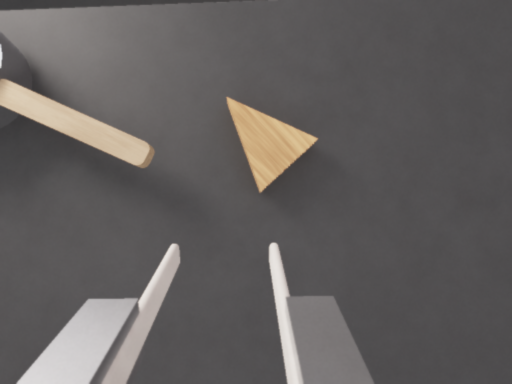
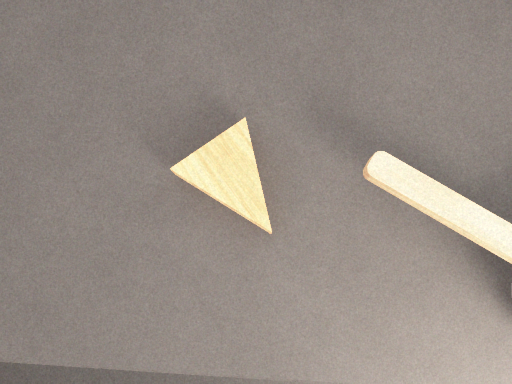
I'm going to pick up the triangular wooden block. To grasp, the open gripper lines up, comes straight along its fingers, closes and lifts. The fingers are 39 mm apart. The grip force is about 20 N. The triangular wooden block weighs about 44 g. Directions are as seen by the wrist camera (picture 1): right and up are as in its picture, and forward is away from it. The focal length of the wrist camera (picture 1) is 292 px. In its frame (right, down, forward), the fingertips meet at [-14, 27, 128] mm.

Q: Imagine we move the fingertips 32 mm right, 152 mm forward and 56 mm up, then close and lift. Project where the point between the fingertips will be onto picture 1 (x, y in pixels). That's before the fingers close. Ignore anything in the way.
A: [275, 161]

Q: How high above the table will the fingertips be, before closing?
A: 19 mm

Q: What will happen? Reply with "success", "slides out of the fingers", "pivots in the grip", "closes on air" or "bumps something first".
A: bumps something first

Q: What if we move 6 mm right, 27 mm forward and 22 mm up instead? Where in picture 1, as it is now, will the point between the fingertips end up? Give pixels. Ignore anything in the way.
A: [241, 200]

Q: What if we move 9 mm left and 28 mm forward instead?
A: [213, 242]
